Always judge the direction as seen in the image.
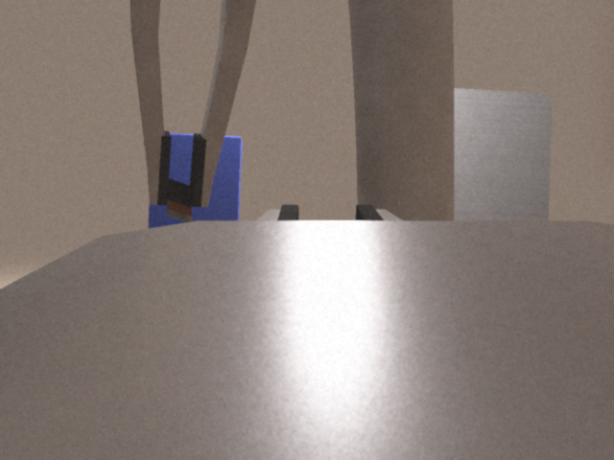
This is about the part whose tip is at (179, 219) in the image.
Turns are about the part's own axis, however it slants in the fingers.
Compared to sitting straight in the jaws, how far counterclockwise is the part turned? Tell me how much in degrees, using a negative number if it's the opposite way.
-24
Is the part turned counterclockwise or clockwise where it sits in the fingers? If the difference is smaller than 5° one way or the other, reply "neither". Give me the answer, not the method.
Clockwise
